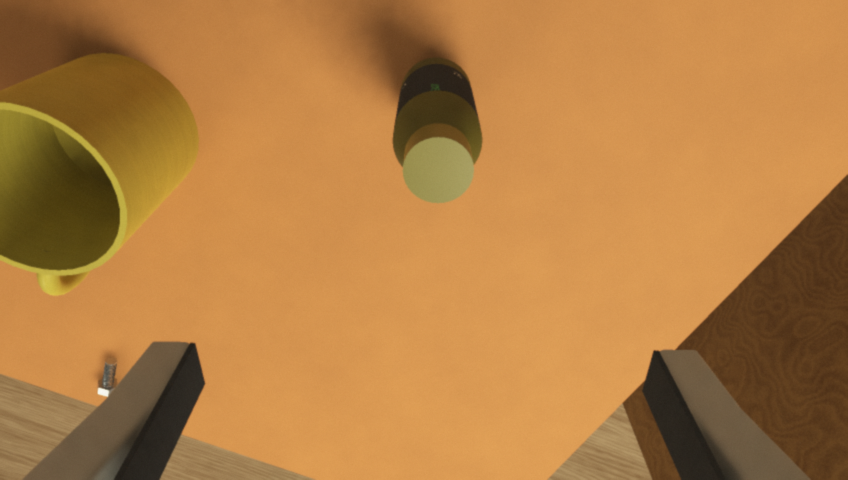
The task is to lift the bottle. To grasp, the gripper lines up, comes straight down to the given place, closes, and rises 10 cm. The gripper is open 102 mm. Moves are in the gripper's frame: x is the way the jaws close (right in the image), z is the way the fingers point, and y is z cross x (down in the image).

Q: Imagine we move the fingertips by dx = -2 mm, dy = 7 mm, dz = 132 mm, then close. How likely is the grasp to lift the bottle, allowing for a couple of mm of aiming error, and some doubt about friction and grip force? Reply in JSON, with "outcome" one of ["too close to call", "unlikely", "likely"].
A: {"outcome": "too close to call"}
